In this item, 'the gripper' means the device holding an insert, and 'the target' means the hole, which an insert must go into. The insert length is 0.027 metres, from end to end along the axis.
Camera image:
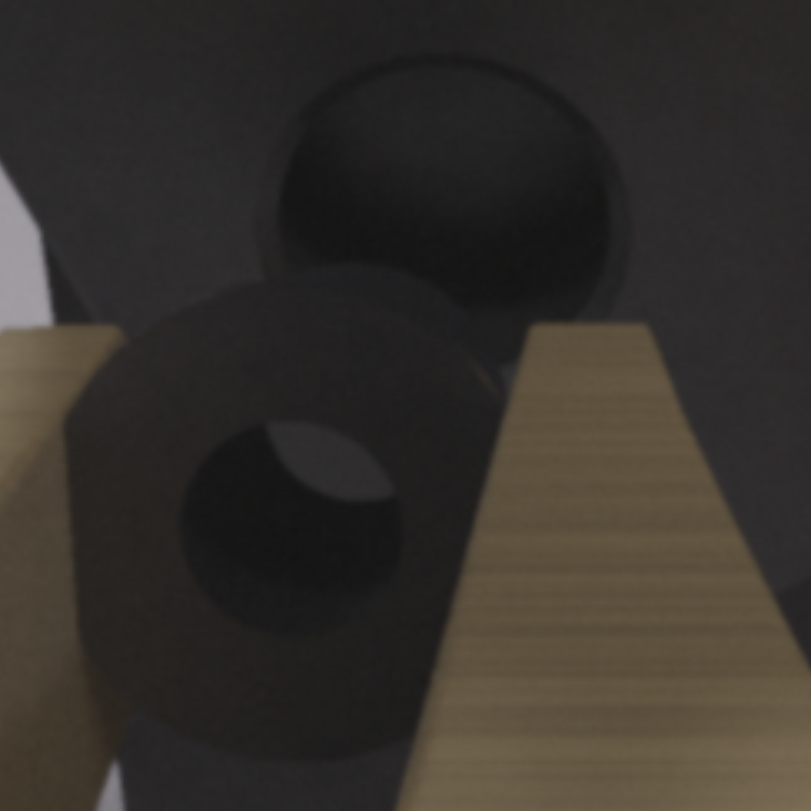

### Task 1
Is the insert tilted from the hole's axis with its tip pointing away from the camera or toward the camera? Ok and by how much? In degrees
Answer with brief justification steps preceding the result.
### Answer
If it were straight, the insert would be seen about 26° from end-on
It's seen about 13° from end-on
Its tail end leans 26 - 13 = 13° toward the camera, so its tip points away from the camera
=> Away, 13°

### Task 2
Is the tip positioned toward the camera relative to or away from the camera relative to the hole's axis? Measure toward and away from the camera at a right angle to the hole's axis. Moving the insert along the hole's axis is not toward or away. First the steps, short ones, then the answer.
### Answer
Tip at (357, 411), hole at (444, 233)
Gap along the axis ≈ 25.0 mm
Pushed straight in, it lands at (378, 241)
Its miss has a component of 15.3 px away from the camera
Scale that way ≈ 14.59 px/mm
Offset = 15.3 / 14.59 = 1.0 mm
=> Away

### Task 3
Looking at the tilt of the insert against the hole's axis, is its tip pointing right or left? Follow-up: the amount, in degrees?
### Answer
Right, 4°
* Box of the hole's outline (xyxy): [276, 74, 610, 383]
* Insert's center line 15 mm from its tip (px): (324, 471)
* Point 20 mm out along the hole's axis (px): (435, 364)
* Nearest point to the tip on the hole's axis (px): (432, 402)
